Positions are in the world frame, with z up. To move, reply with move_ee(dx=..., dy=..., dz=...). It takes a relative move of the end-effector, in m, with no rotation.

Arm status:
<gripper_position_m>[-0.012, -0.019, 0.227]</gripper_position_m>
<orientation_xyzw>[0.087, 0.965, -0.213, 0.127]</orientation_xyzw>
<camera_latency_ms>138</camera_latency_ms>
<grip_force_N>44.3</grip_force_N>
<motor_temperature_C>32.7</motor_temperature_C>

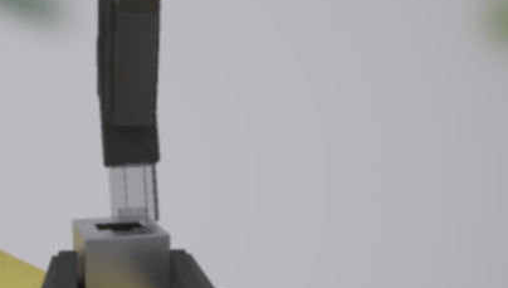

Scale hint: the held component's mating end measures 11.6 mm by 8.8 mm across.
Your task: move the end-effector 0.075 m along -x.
move_ee(dx=-0.075, dy=0.000, dz=0.000)
